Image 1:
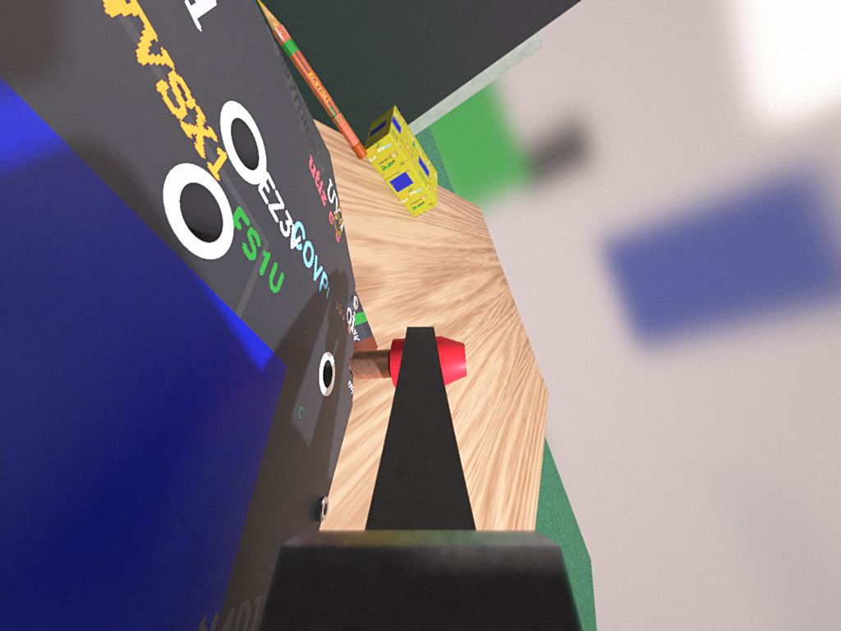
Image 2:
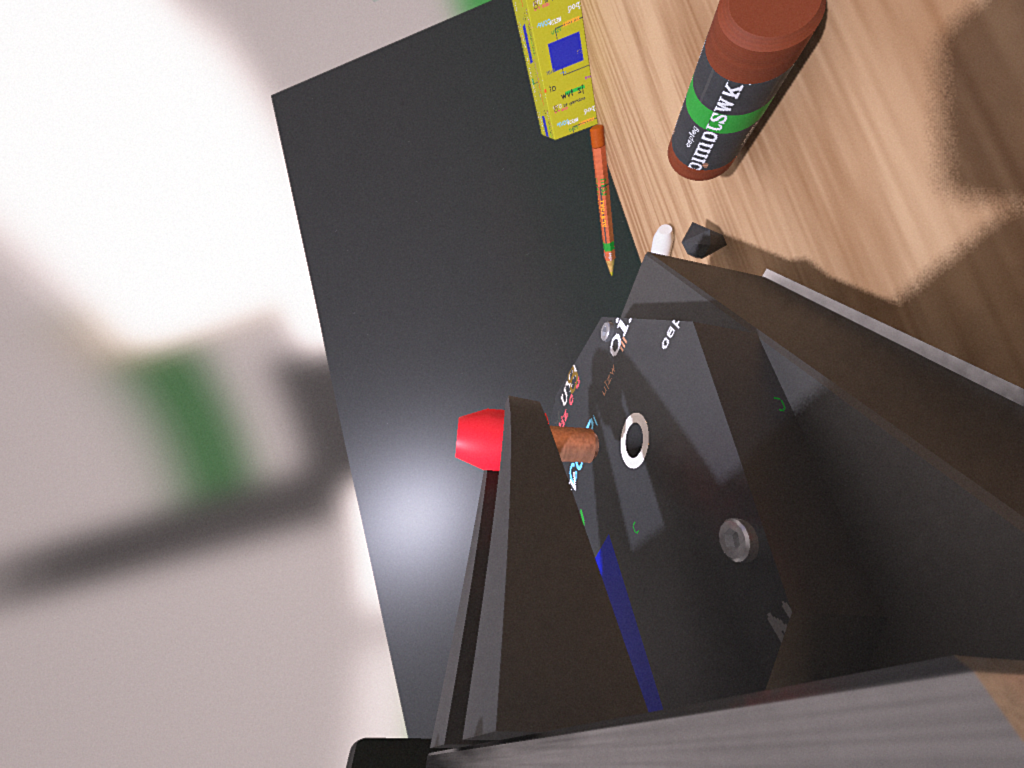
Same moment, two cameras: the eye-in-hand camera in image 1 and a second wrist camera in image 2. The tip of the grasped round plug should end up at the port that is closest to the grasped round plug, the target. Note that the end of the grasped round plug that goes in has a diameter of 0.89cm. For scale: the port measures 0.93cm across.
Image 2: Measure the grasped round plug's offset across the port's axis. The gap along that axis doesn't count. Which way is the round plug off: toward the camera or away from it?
Away from the camera, 3 mm.

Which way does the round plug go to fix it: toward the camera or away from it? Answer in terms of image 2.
Toward the camera, 3 mm.

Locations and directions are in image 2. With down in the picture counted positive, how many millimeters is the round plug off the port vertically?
3 mm

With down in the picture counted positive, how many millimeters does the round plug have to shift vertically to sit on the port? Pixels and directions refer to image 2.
-3 mm

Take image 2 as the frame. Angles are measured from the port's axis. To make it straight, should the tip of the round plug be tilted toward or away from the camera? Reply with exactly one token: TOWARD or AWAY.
AWAY

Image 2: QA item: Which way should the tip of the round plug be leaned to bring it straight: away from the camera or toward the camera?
The tip should be leaned 2° away from the camera.

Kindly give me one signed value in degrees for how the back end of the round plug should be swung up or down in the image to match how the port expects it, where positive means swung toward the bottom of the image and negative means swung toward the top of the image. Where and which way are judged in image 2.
-3°

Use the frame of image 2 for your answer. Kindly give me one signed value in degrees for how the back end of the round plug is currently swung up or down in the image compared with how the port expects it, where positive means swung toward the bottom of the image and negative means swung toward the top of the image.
+3°
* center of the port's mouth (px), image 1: (327, 373)
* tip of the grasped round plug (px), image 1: (352, 365)
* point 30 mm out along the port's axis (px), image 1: (418, 371)
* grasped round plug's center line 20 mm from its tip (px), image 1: (414, 362)
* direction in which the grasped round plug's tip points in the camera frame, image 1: [-0.99, 0.07, 0.11]
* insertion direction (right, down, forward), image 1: [-1.00, 0.03, 0.06]
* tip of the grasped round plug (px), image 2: (594, 445)
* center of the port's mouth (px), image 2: (633, 440)
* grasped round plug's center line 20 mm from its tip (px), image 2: (519, 441)
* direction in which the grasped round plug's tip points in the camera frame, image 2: [0.99, 0.08, 0.13]
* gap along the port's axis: 9 mm
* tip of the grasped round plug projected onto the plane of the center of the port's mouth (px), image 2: (626, 449)
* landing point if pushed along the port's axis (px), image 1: (324, 366)
